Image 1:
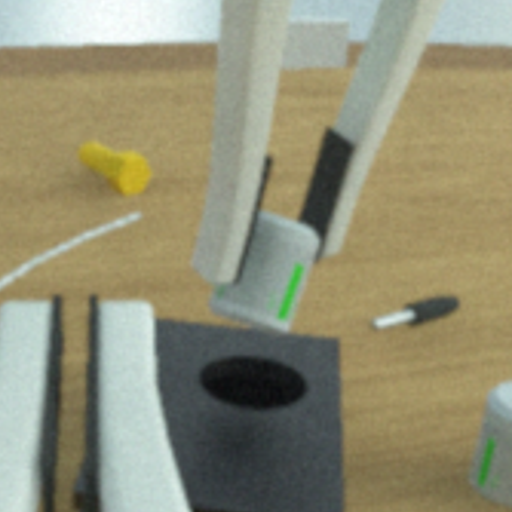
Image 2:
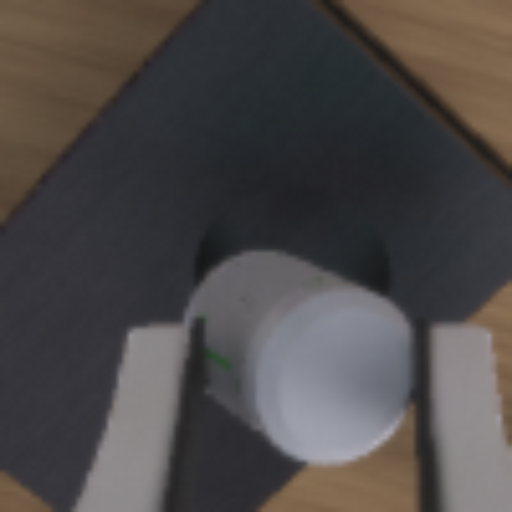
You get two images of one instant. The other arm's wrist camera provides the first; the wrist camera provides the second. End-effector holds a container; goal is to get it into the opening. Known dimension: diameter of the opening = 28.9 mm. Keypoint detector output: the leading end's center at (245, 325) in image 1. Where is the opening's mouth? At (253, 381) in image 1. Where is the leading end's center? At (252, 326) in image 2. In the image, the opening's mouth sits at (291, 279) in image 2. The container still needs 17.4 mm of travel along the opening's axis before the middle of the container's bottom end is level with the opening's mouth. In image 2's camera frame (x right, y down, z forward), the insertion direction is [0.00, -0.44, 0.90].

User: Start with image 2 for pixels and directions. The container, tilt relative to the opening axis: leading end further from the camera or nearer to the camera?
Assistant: Further
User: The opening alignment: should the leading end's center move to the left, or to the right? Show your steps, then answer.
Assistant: Leading end at (252, 326), opening at (291, 279)
Gap along the axis ≈ 17.4 mm
Pushed straight in, it lands at (261, 276)
Its miss has a component of 31.1 px to the left
Scale that way ≈ 6.84 px/mm
Offset = 31.1 / 6.84 = 4.5 mm
Final answer: Right
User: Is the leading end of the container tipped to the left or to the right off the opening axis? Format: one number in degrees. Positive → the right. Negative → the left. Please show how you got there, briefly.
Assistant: Leading end at (252, 326)
20 mm back along its center line: (317, 364)
If it were straight, that would be at (240, 396)
The difference has a component of 71.9 px to the right
At about 8.3 px/mm, that's 71.9 / 8.3 = 8.7 mm
Its back end leans asin(8.7 / 20) = 26° that way, so its leading end points to the left
Final answer: -26
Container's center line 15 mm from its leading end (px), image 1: (265, 269)
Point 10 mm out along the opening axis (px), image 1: (257, 348)
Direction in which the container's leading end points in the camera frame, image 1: [-0.33, 0.94, 0.05]
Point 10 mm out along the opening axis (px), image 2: (288, 307)
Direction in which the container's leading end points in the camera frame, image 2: [-0.46, -0.25, 0.85]
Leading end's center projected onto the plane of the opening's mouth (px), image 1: (238, 385)
